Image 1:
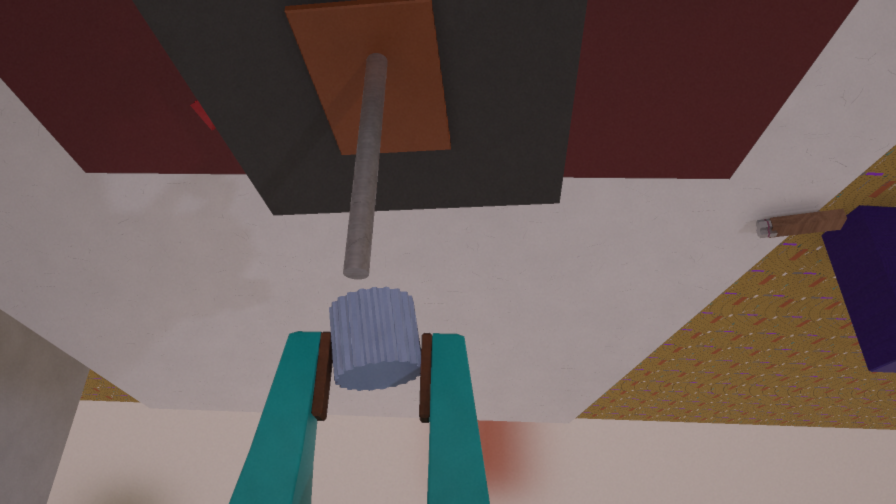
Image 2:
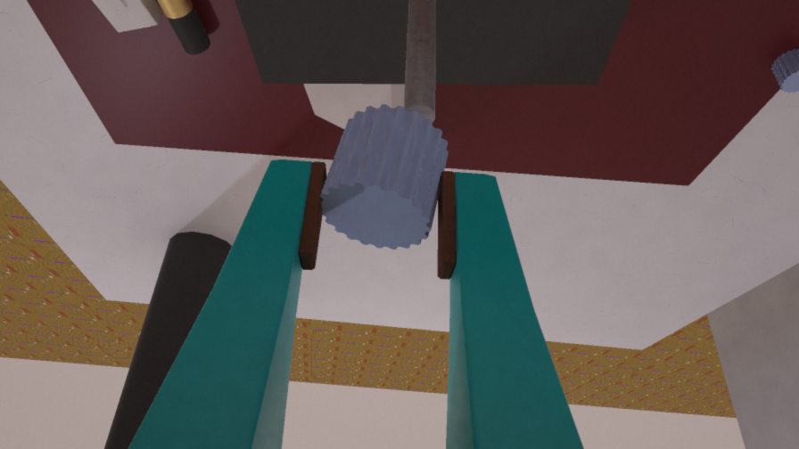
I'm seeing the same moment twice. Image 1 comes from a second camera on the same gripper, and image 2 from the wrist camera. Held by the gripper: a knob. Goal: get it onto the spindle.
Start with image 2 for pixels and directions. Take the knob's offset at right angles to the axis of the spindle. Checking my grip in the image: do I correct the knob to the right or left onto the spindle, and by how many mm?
Right, 3.6 mm
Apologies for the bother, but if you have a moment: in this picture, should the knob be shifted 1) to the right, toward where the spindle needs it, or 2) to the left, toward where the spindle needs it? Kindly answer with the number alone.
1
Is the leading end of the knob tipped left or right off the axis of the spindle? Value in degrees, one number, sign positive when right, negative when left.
10
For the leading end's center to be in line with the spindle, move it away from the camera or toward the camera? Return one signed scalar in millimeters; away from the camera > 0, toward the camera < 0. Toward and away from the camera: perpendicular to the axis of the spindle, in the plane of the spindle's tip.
0.9
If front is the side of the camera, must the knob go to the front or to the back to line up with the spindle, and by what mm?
To the back, 0.9 mm.
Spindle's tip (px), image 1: (356,273)
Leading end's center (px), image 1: (371,305)
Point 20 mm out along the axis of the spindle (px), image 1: (346,368)
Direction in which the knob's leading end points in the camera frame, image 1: [-0.16, -0.86, 0.48]
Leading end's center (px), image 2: (395,143)
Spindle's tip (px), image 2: (419,116)
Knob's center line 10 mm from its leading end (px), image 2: (381,193)
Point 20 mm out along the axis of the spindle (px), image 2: (416,217)
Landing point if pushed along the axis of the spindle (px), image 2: (397,112)
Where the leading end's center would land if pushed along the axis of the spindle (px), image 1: (374,275)
